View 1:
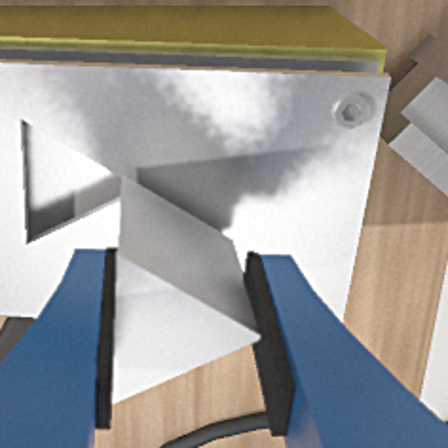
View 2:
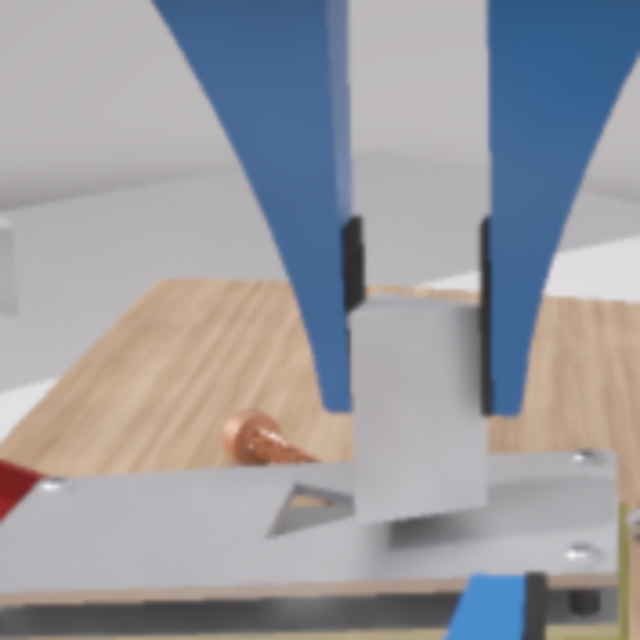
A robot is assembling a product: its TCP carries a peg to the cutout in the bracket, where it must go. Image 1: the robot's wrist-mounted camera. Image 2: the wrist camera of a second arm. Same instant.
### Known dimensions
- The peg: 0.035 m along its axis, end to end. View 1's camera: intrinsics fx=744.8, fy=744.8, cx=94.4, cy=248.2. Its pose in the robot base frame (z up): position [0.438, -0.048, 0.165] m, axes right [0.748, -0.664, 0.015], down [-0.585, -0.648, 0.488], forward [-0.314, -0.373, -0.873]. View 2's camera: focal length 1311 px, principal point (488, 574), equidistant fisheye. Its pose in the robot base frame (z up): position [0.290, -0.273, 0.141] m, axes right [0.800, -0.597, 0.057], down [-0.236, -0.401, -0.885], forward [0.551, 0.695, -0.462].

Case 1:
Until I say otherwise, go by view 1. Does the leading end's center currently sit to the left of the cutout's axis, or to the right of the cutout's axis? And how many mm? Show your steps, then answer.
Leading end at (157, 237), cutout at (62, 186)
Gap along the axis ≈ 3.3 mm
Pushed straight in, it lands at (158, 229)
Its miss has a component of 103.4 px to the right
Scale that way ≈ 5.47 px/mm
Offset = 103.4 / 5.47 = 18.9 mm
Final answer: 18.9 mm right
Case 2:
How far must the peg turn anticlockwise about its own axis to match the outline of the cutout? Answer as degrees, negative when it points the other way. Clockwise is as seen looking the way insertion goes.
0
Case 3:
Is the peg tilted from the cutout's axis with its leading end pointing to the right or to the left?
Left
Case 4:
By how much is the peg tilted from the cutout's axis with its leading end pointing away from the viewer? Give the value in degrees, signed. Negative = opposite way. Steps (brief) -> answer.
Leading end at (157, 237)
30 mm back along its center line: (163, 317)
If it were straight, that would be at (146, 334)
The difference has a component of 19.9 px toward the viewer
At about 5.74 px/mm, that's 19.9 / 5.74 = 3.5 mm
Its rear end leans asin(3.5 / 30) = 7° that way, so its leading end points away from the viewer
Final answer: 7
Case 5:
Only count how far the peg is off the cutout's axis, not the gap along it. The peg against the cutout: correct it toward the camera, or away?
toward the camera
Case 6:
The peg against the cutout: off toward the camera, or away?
away
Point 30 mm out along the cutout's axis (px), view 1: (29, 270)
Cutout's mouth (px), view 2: (318, 508)
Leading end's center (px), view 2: (407, 504)
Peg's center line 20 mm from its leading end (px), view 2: (405, 390)
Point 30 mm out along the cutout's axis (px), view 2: (295, 349)
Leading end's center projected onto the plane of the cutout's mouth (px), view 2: (409, 521)
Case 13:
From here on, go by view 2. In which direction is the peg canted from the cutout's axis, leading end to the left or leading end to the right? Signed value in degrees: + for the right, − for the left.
-5
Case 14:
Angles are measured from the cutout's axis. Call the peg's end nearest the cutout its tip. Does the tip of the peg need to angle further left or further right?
Further right
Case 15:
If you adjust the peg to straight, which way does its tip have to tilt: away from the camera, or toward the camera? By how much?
Away from the camera, 5 degrees
